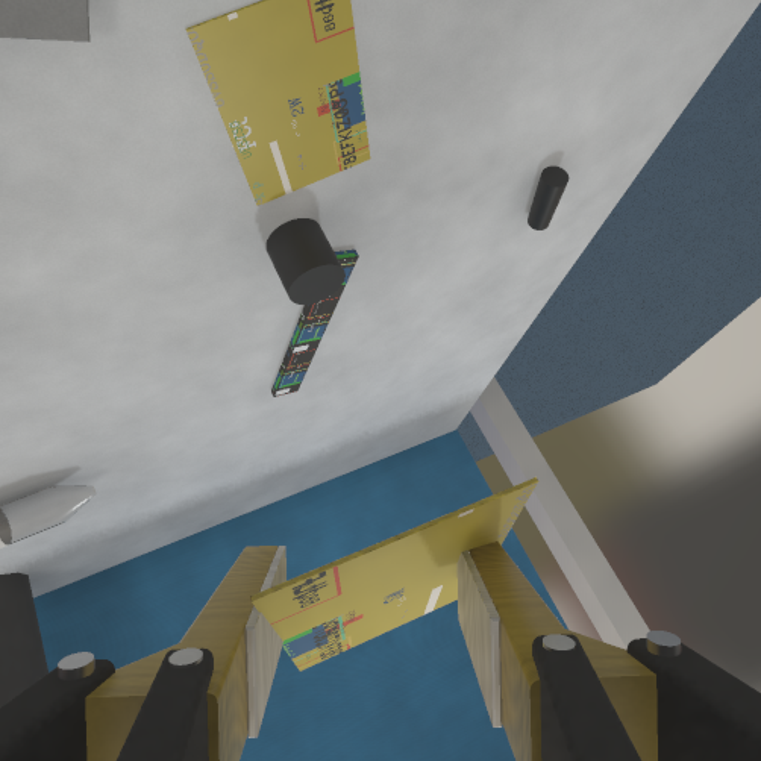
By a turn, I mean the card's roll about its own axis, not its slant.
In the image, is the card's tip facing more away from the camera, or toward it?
away
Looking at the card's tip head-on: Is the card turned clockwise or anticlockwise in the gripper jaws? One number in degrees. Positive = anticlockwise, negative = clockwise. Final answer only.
-21
